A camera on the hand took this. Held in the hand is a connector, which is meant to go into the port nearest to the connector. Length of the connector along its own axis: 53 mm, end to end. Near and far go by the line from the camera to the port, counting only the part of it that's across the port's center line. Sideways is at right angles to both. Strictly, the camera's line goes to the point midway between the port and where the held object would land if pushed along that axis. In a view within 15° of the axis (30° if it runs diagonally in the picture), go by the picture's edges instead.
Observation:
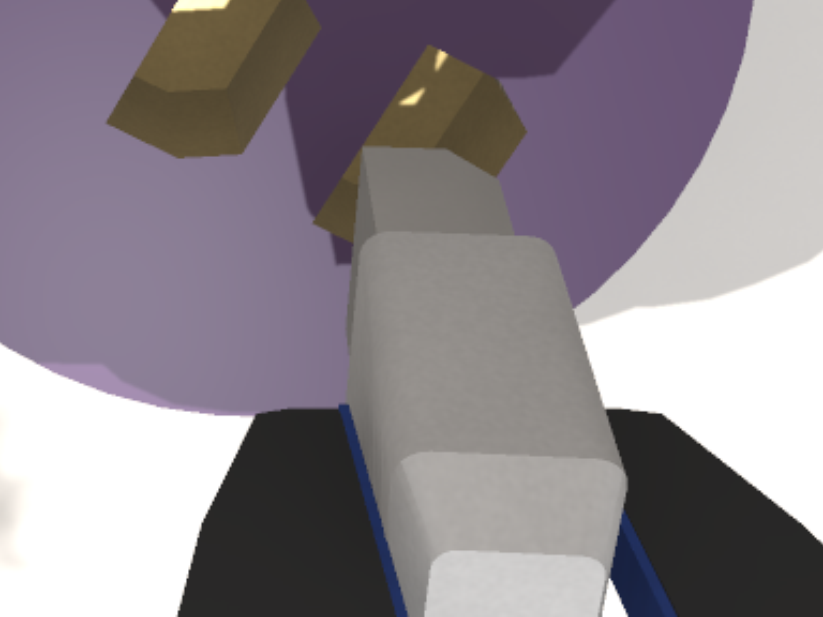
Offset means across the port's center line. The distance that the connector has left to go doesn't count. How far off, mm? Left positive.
4 mm

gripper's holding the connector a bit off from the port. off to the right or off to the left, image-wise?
to the left

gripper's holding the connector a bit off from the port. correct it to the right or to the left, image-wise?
to the right

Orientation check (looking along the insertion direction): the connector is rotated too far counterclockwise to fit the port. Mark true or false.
True

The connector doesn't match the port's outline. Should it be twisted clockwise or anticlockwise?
clockwise

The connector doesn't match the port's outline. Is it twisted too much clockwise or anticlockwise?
anticlockwise

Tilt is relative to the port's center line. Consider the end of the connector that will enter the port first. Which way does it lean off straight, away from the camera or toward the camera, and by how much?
Toward the camera, 5°

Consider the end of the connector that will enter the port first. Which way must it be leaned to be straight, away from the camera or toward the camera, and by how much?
Away from the camera, 5°

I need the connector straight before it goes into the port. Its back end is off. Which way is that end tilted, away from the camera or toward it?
Away from the camera.

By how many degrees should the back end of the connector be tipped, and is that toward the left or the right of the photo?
7°, toward the right.

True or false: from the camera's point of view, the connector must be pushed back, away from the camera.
False

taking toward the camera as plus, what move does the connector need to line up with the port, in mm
+3 mm
